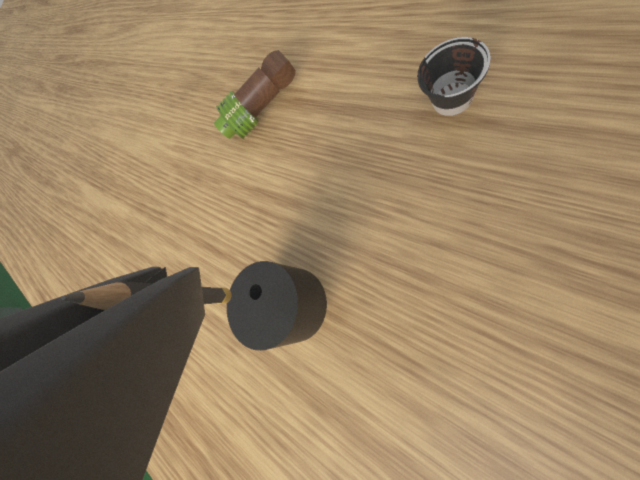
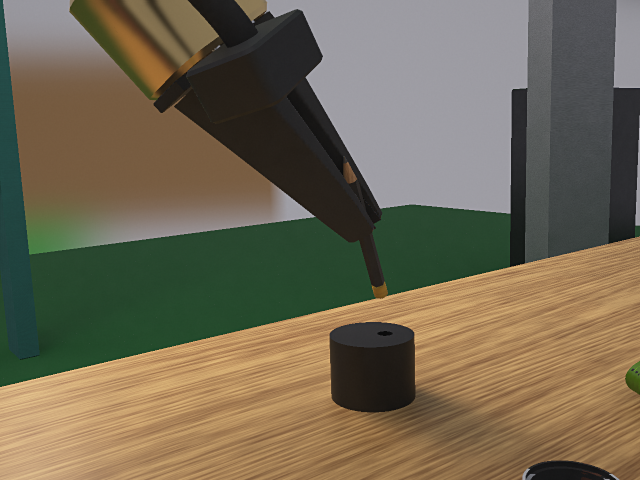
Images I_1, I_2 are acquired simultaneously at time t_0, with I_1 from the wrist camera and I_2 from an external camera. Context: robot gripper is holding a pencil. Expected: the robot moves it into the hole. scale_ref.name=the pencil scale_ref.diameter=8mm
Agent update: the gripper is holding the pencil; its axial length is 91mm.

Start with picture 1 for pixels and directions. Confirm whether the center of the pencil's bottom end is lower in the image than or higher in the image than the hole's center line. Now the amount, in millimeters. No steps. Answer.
lower, 2.7 mm
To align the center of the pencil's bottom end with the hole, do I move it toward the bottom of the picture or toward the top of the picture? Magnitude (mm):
up, 2.7 mm
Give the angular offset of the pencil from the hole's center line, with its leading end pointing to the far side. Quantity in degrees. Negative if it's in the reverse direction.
26
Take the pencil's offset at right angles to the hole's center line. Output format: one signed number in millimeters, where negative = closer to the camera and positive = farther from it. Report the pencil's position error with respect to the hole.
2.2
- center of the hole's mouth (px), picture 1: (255, 292)
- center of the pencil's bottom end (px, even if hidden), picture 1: (224, 295)
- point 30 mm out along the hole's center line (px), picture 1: (215, 289)
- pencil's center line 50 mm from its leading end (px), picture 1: (173, 296)
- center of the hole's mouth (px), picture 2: (384, 333)
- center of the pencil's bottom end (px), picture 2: (381, 295)
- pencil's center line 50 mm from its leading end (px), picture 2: (361, 222)
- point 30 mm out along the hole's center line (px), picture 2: (383, 282)
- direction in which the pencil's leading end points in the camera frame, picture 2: [0.26, 0.82, 0.51]
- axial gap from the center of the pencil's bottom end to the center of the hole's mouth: 21.7 mm
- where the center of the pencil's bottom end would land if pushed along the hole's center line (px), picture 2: (382, 331)
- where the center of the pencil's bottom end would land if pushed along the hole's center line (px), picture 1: (251, 296)
